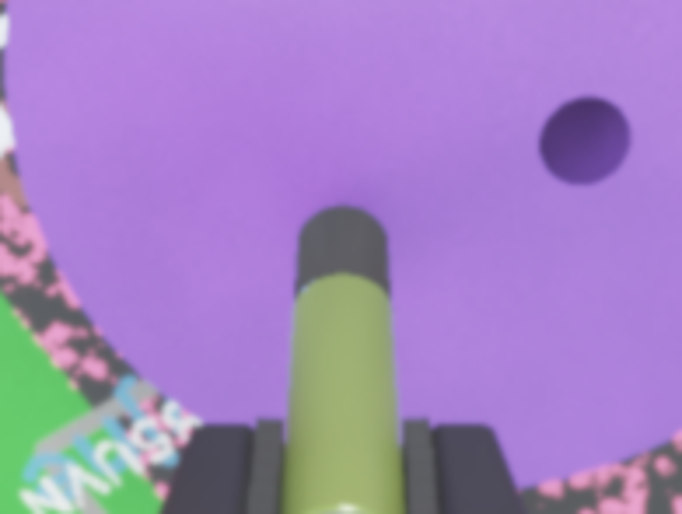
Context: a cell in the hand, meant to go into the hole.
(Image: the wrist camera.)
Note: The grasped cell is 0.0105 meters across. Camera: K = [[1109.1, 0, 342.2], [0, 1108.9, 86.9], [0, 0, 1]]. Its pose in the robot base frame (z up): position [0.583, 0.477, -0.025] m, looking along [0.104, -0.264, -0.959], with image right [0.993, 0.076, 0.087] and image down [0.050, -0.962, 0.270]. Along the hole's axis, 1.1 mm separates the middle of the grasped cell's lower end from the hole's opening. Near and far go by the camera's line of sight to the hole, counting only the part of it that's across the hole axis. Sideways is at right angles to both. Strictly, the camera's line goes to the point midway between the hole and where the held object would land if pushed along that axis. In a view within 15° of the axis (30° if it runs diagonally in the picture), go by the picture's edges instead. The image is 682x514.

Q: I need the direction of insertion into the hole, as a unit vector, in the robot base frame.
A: [0.00, 0.00, -1.00]

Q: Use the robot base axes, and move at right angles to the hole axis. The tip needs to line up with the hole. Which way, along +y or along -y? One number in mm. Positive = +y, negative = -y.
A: 13.1

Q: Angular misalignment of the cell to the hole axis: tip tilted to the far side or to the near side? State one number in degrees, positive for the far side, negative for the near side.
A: -7

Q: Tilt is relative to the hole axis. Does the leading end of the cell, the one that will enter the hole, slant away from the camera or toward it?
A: toward

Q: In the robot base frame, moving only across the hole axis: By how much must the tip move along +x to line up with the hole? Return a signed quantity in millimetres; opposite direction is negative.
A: 27.3

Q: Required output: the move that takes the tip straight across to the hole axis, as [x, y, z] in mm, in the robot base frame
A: [27.3, 13.1, 0.0]
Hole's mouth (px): (585, 141)
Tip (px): (342, 241)
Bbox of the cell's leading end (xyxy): [299, 204, 386, 277]
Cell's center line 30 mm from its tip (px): (342, 430)
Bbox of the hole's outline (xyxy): [538, 96, 631, 185]
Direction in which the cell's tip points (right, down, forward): [0.00, -0.45, 0.89]
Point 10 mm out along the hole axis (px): (612, 171)
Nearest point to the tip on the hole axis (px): (588, 144)
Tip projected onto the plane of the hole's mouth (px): (341, 237)
